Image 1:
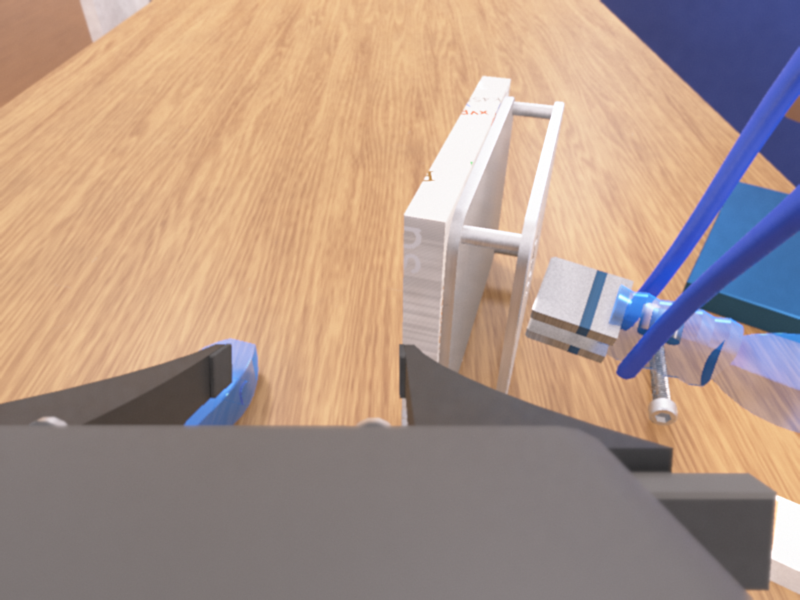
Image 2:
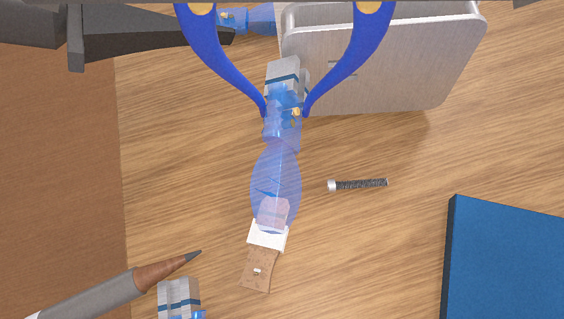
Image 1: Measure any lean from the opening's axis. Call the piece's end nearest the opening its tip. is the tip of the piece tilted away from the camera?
yes
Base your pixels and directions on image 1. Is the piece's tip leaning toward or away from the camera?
It's leaning away from the camera.
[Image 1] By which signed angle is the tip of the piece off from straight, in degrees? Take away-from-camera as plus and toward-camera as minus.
+2°
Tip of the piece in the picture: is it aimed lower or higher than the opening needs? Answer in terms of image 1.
higher
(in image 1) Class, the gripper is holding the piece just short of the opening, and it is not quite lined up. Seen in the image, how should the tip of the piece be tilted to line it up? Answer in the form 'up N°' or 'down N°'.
down 8°
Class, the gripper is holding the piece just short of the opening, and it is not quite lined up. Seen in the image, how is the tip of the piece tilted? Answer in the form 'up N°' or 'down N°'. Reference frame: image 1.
up 8°
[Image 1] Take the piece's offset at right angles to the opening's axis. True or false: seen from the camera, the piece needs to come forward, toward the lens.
False
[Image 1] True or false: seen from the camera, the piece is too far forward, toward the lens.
True
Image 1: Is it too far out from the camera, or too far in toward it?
Too far in toward the camera, 30.8 mm.
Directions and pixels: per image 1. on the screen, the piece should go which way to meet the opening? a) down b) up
b
